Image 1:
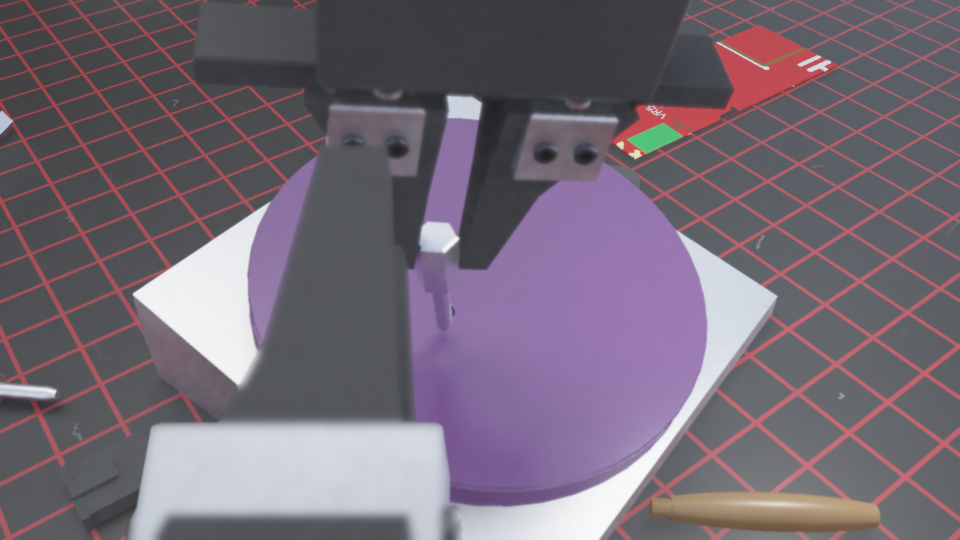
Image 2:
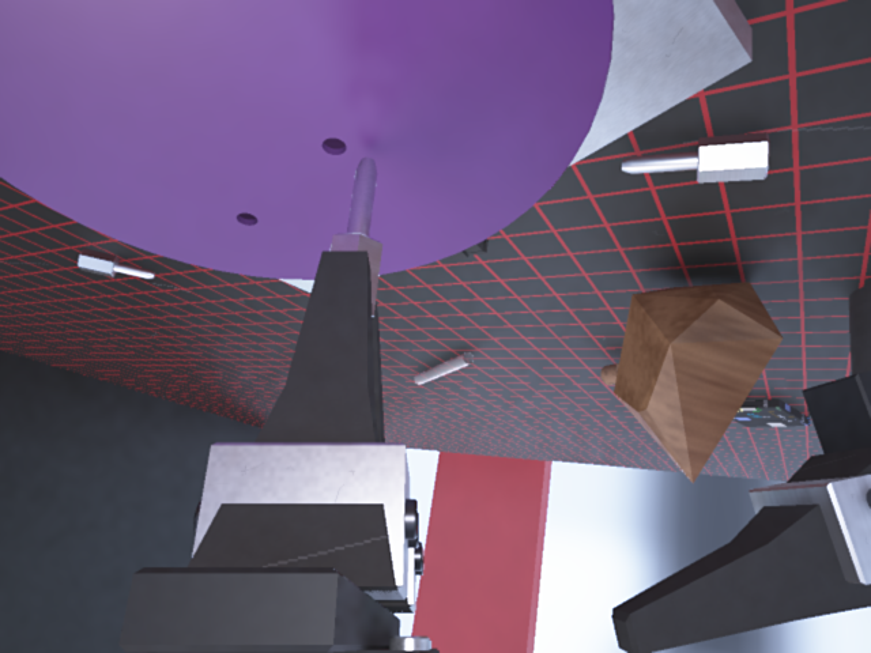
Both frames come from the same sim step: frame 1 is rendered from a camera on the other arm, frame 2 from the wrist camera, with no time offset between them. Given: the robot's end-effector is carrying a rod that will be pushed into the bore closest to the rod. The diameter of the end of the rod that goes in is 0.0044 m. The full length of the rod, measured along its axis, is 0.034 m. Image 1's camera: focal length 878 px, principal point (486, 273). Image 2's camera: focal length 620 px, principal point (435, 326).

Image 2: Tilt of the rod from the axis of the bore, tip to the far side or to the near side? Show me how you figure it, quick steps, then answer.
Tip at (368, 161)
10 mm back along its center line: (362, 205)
If it were straight, that would be at (365, 200)
The difference has a component of 6.2 px to the far side
At about 3.2 px/mm, that's 6.2 / 3.2 = 1.9 mm
Its tail end leans asin(1.9 / 10) = 11° that way, so its tip points to the near side
=> Near side

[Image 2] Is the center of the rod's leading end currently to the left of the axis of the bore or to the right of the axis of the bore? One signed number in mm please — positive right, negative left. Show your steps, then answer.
Tip at (368, 161), bore at (334, 146)
Gap along the axis ≈ 2.5 mm
Pushed straight in, it lands at (368, 151)
Its miss has a component of 34.8 px right
Scale that way ≈ 4.98 px/mm
Offset = 34.8 / 4.98 = 7.0 mm
=> 7.0
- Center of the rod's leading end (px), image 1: (444, 327)
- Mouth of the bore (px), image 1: (445, 311)
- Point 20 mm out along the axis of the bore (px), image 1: (456, 264)
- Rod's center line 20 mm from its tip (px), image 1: (439, 275)
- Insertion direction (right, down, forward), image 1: [-0.17, 0.62, 0.77]
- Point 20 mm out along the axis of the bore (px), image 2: (326, 227)
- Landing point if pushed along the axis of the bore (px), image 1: (442, 332)

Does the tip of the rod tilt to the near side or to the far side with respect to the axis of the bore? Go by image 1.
Near side

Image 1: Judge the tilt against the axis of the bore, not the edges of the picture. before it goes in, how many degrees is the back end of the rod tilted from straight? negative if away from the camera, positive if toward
-2°
